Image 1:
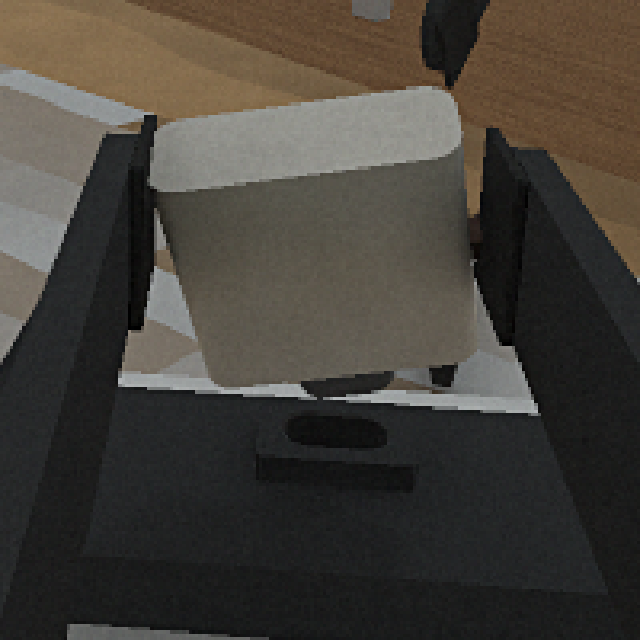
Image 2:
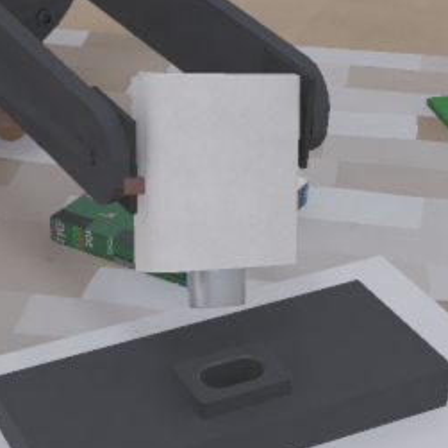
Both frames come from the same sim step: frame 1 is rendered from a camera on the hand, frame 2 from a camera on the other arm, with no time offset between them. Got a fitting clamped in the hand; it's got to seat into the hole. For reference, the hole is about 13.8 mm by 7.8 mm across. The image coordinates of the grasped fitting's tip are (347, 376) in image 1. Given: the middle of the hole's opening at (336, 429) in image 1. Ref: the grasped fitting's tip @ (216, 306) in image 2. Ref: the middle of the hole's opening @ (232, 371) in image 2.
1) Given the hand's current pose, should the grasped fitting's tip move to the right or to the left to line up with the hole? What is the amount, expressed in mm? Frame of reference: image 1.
1.0 mm left
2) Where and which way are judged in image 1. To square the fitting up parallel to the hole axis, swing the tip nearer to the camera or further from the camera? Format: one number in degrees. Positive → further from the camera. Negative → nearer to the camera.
-25
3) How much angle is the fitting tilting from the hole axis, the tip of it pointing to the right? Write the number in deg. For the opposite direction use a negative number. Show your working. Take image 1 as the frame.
Tip at (347, 376)
30 mm back along its center line: (315, 213)
If it were straight, that would be at (361, 150)
The difference has a component of 40.9 px to the left
At about 8.85 px/mm, that's 40.9 / 8.85 = 4.6 mm
Its rear end leans asin(4.6 / 30) = 9° that way, so its tip points to the right
Answer: 9
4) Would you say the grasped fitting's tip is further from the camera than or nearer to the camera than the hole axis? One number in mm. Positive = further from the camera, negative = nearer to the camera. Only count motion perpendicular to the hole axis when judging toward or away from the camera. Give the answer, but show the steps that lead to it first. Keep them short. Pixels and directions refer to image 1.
Image 1: tip at (347, 376), hole at (336, 429)
Image 2: tip at (216, 306), hole at (232, 371)
Let g be the gap along the axis, d the offset away from image 1's camera, and s the offset to the right in image 1
s ≈ 1.0 mm
In image 1 it looks 6.5 mm out along the axis: 0.85 g + 0.53 d = 6.5
In image 2 it looks 12.5 mm out along the axis: 0.82 g - 0.52 d - 0.26 s = 12.5
Solving: g = 11.6 mm, d = -6.3 mm
Answer: -6.3
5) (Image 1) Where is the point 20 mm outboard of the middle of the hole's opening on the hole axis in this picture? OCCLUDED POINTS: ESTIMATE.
(344, 292)
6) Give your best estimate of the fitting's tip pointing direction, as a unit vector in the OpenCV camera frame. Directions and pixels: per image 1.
[0.18, 0.73, 0.65]
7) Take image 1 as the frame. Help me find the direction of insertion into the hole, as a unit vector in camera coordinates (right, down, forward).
[-0.02, 0.95, 0.31]
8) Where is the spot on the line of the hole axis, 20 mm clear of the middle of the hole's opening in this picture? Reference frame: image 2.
(236, 283)
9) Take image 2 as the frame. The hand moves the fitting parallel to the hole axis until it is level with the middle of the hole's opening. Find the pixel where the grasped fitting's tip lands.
(215, 355)
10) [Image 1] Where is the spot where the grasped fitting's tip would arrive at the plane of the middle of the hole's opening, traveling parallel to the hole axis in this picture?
(341, 456)
